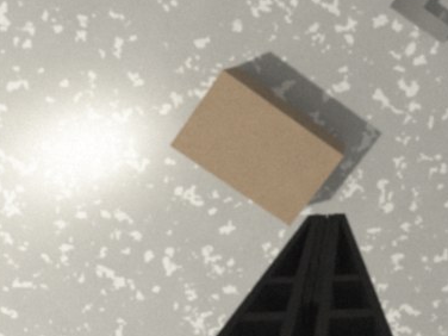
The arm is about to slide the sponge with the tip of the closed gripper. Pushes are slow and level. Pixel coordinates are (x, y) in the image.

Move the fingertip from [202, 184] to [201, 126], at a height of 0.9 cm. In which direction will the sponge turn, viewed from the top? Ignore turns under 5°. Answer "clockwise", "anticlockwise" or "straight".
clockwise
